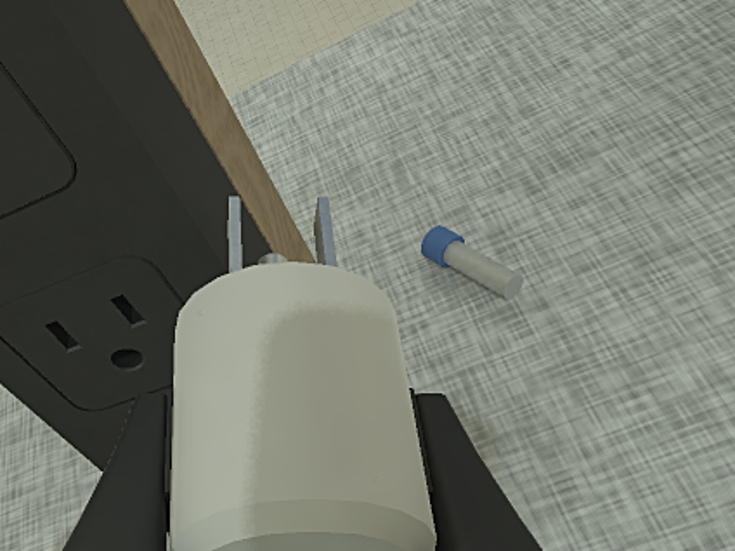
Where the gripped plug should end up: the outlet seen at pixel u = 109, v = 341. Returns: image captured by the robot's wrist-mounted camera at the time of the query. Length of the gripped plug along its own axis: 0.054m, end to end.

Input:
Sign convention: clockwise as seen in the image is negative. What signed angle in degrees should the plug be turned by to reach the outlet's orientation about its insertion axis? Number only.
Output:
25.7
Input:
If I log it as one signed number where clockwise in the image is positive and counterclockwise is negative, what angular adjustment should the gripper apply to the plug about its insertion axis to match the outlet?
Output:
-25.7°
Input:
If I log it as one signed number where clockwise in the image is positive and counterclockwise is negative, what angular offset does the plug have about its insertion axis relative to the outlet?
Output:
25.7°
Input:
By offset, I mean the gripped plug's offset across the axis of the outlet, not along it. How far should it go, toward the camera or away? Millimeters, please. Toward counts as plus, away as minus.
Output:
-22.5 mm
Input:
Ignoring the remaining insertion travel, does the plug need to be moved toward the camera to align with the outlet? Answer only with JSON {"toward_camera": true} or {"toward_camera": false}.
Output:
{"toward_camera": false}
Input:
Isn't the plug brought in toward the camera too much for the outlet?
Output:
Yes
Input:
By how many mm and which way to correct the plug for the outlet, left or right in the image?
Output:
27.7 mm left
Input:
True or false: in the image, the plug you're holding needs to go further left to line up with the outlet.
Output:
True
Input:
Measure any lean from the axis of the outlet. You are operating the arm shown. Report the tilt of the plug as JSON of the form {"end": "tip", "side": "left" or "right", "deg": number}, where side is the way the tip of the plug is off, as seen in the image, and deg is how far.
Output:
{"end": "tip", "side": "right", "deg": 4.1}
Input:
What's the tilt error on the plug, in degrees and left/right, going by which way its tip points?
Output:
4.1° right
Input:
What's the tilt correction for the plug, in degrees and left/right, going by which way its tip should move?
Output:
4.1° left
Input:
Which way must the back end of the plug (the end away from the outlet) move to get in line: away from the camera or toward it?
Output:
Toward it
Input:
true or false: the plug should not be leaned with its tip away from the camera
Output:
false
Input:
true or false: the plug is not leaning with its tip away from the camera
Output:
true
